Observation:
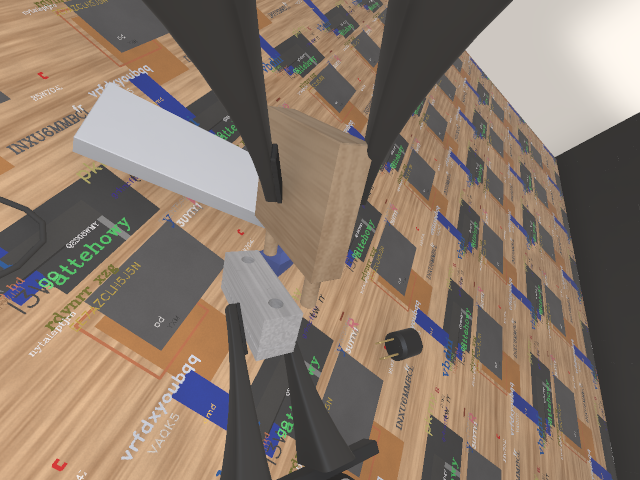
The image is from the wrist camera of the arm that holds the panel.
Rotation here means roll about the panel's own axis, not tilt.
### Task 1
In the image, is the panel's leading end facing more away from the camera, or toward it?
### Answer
away
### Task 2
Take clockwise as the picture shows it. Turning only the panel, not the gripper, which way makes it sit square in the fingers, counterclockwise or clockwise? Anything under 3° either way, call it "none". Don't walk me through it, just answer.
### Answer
clockwise
